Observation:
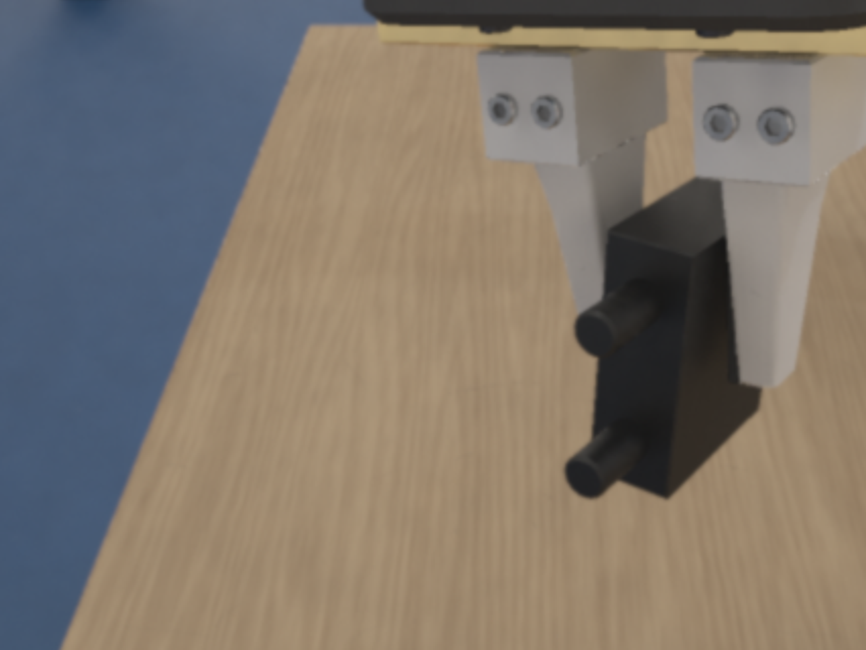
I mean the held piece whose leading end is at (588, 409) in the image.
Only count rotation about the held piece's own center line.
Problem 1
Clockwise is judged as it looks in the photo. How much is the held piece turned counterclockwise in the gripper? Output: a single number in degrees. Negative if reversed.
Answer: -9
